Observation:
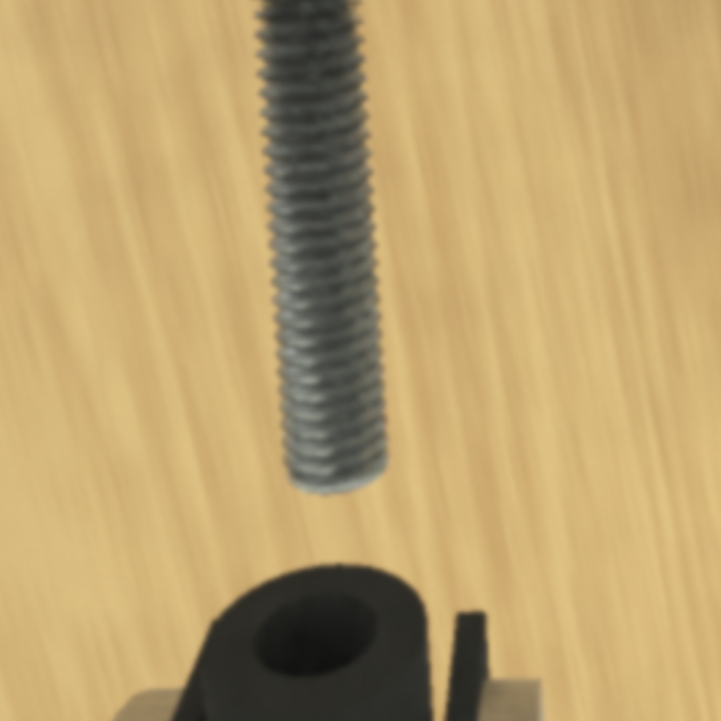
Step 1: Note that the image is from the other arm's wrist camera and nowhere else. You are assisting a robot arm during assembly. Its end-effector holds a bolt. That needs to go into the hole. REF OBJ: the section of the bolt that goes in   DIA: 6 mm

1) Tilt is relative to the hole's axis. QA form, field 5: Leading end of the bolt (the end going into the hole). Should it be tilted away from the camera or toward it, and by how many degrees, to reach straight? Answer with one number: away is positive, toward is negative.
3°

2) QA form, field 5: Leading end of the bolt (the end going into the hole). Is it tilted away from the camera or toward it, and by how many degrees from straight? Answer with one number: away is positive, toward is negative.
-3°

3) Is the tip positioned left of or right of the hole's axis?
Right

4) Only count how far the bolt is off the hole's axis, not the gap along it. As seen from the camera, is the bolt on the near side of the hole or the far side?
far

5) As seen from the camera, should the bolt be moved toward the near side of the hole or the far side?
near

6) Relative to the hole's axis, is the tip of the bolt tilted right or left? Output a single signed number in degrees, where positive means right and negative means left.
-1

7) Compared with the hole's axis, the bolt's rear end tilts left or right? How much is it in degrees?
Right, 1 deg
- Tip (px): [337, 470]
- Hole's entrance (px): [316, 633]
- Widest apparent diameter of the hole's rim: 127 px
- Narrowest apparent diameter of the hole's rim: 80 px
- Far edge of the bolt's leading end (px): [334, 446]
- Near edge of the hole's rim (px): [318, 676]
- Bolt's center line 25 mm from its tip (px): [309, 30]
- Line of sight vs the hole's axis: 53 deg
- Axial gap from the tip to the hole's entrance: 7.6 mm
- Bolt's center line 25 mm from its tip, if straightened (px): [304, 33]
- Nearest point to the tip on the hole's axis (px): [306, 507]
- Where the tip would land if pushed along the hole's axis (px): [346, 589]
